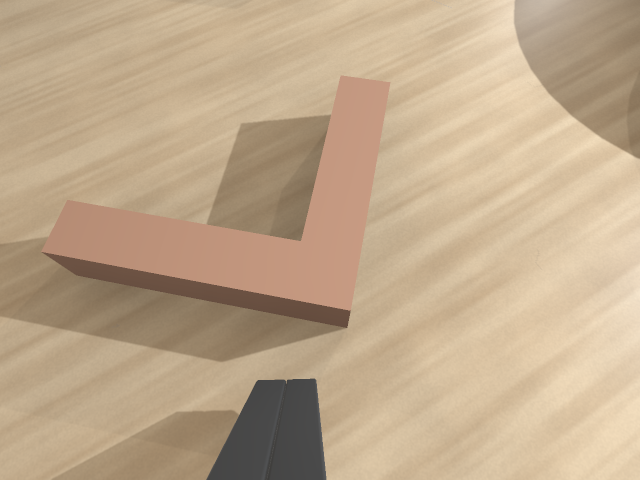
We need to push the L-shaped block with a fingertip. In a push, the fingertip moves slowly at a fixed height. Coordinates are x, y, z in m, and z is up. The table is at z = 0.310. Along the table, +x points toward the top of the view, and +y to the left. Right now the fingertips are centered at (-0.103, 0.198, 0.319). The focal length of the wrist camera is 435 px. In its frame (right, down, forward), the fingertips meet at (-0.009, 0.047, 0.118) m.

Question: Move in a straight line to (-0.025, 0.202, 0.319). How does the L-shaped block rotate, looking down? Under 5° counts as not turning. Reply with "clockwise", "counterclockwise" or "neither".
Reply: counterclockwise

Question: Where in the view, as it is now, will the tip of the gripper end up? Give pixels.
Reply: (282, 172)

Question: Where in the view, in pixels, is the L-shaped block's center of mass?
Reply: (270, 223)

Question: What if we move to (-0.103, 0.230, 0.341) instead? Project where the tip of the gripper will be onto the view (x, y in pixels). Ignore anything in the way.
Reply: (133, 407)
